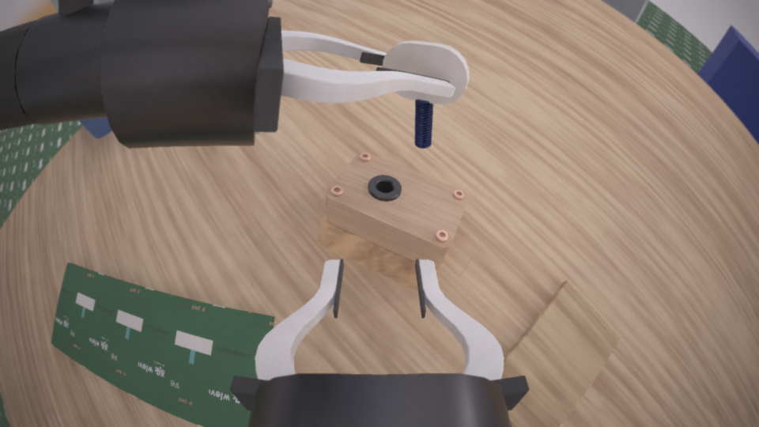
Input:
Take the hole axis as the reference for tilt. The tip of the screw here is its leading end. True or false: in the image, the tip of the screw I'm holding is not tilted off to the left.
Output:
True
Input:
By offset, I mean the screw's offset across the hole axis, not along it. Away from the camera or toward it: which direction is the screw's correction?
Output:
Toward the camera.
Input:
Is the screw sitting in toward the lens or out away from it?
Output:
out
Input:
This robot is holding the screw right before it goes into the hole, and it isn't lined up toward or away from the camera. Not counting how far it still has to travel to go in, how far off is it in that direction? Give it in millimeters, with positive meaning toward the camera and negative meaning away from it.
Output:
-6 mm
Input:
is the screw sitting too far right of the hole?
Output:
yes
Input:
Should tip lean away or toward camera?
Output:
away
